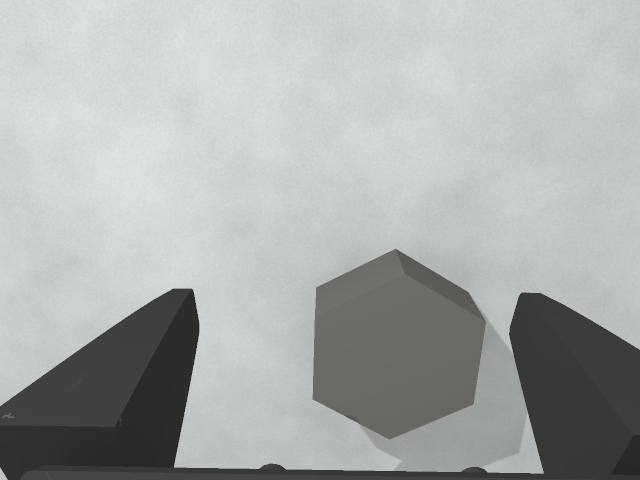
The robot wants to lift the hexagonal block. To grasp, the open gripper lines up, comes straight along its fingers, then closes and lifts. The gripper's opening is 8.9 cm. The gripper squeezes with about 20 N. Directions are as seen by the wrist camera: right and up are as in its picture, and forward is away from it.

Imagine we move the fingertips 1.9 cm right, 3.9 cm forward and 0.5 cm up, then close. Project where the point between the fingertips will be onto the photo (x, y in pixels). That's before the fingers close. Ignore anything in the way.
(401, 282)

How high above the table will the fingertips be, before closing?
2.4 cm

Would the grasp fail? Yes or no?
Yes

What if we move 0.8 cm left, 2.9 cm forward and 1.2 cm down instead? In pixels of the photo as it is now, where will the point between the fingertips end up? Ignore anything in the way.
(324, 335)

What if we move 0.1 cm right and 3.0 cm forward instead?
(351, 298)

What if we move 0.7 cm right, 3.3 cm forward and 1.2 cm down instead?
(368, 332)
